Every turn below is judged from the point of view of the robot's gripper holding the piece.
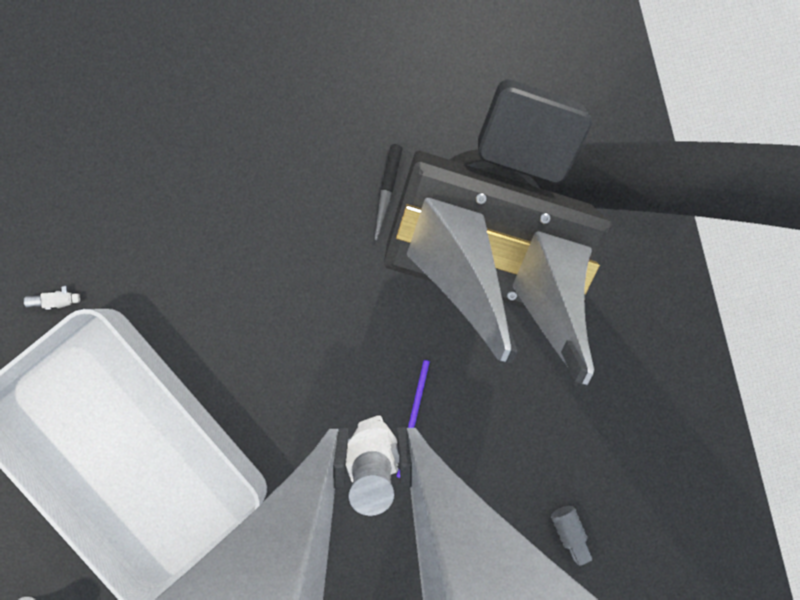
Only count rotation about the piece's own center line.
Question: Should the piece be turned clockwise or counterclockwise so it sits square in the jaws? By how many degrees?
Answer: clockwise, 20.2°
